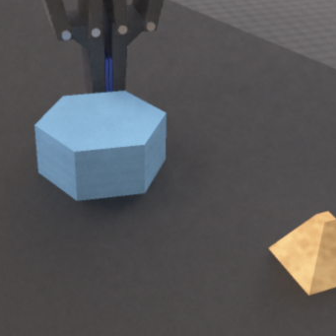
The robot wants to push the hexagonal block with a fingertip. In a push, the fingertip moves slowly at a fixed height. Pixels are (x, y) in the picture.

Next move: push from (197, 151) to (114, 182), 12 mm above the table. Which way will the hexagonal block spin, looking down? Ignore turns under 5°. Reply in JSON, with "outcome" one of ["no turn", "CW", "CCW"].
{"outcome": "CW"}
